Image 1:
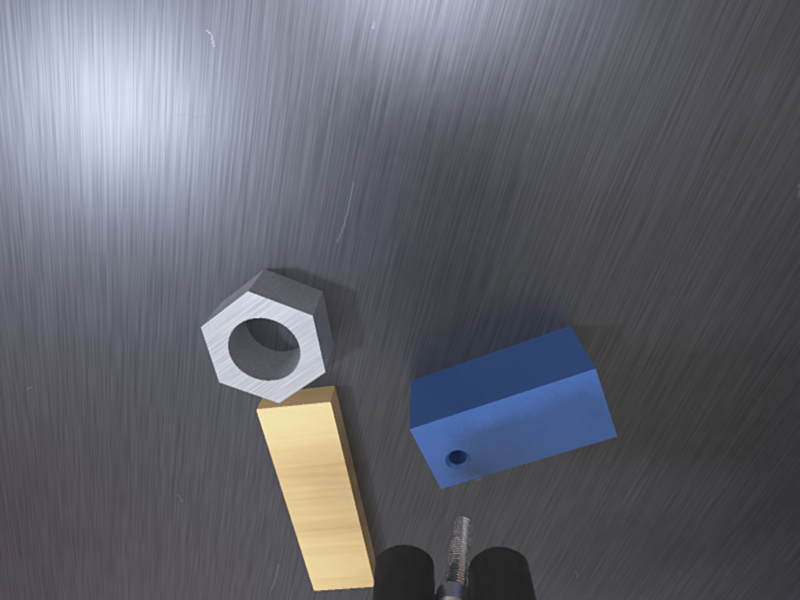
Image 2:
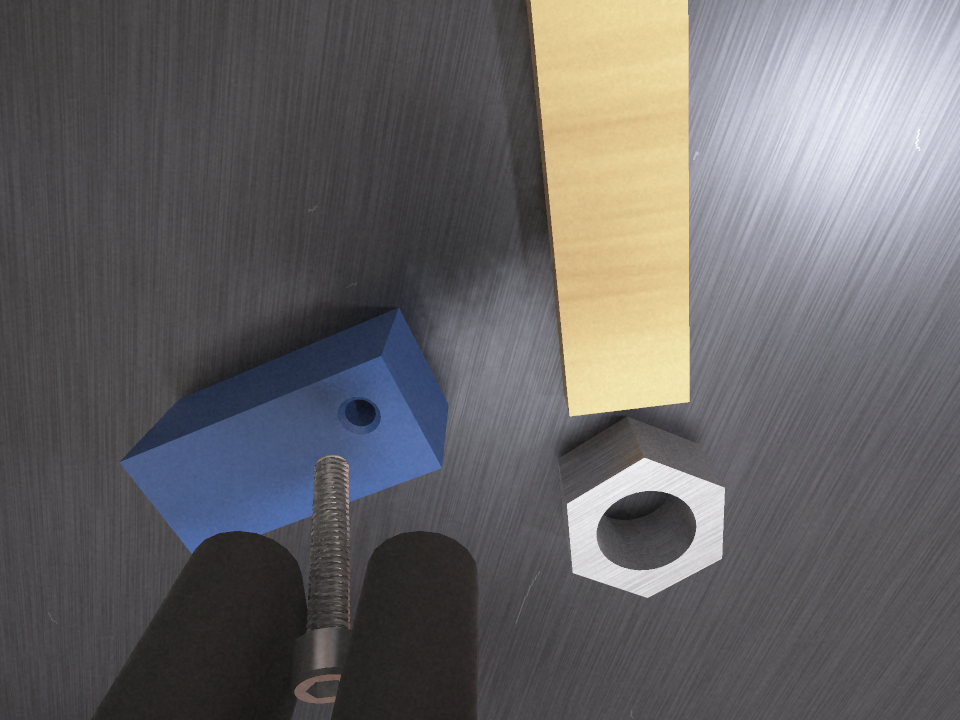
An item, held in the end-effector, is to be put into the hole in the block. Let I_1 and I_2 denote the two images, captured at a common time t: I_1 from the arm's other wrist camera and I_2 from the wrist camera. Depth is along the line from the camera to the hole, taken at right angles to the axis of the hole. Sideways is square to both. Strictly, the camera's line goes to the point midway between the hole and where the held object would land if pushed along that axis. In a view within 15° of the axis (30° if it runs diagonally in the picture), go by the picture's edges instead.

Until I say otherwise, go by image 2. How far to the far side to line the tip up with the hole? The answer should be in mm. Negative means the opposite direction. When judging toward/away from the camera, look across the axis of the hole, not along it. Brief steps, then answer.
Image 2: tip at (331, 465), hole at (359, 415)
Image 1: tip at (463, 524), hole at (457, 459)
Let g be the gap along the axis, d the offset away from image 2's camera, and s the offset to the right in image 2
s ≈ -1.3 mm
In image 2 it looks 8.0 mm out along the axis: 0.52 g + 0.86 d + 0.01 s = 8.0
In image 1 it looks 16.2 mm out along the axis: 0.67 g - 0.64 d - 0.37 s = 16.2
Solving: g = 20.5 mm, d = -3.1 mm
Final answer: 3.1

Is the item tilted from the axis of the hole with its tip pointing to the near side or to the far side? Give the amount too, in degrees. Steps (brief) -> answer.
If it were straight, the item would be seen about 36° from end-on
It's seen about 48° from end-on
Its rear end leans 48 - 36 = 12° to the far side, so its tip points to the near side
Final answer: 12 degrees to the near side

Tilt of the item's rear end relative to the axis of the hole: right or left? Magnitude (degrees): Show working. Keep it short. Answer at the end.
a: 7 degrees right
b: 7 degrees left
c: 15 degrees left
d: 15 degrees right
Tip at (331, 465)
30 mm back along its center line: (327, 673)
If it were straight, that would be at (267, 631)
The difference has a component of 73.3 px right
At about 9.57 px/mm, that's 73.3 / 9.57 = 7.7 mm
Its rear end leans asin(7.7 / 30) = 15° that way, so its tip points left
Final answer: d
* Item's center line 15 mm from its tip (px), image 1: (458, 561)
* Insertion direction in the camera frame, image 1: [0.03, -0.43, 0.90]
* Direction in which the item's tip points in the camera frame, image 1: [0.19, -0.16, 0.97]
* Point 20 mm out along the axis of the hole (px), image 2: (335, 482)
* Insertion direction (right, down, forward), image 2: [0.00, -0.41, 0.91]
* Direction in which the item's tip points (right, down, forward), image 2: [-0.17, -0.63, 0.75]
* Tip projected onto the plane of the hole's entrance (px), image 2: (357, 399)
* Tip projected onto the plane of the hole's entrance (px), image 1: (457, 468)

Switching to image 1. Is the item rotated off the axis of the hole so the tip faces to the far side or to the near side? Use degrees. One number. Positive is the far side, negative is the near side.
17

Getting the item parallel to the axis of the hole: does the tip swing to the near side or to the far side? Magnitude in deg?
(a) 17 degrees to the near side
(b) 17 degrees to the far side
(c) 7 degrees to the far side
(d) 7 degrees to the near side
a

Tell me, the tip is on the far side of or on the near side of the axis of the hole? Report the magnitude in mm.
3.3 mm to the far side
